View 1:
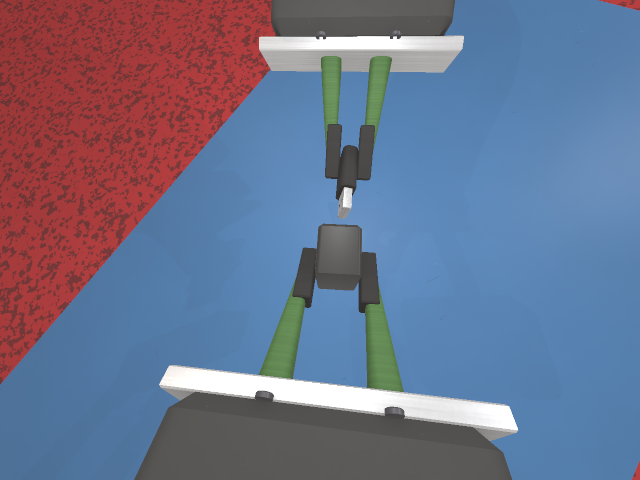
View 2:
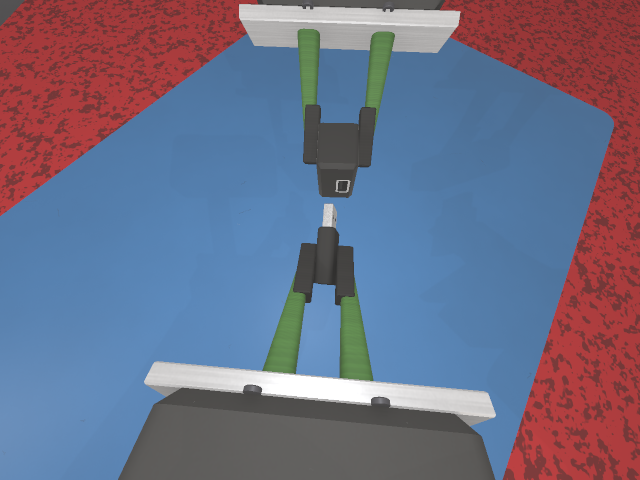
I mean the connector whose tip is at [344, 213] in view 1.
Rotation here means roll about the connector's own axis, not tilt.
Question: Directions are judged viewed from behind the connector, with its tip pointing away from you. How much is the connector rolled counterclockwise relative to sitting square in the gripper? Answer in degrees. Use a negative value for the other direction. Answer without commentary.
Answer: 12

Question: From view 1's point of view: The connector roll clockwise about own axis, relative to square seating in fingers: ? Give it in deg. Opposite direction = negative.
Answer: 12
